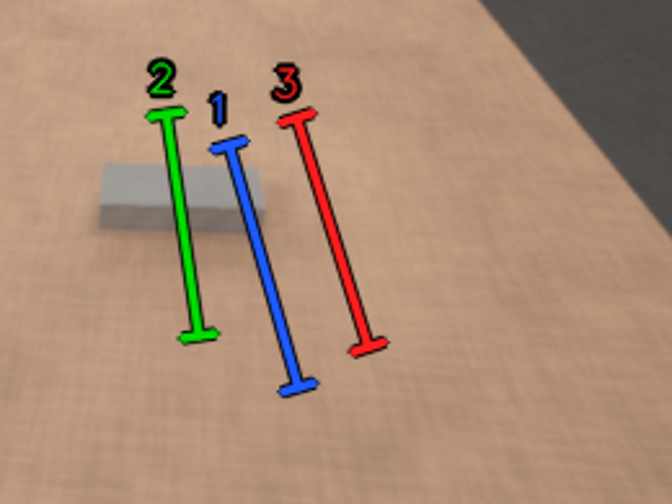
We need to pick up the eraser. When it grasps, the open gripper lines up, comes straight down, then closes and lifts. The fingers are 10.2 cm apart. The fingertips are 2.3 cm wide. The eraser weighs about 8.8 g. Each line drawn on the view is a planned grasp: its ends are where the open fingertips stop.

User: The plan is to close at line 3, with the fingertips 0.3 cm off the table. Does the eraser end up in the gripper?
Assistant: No
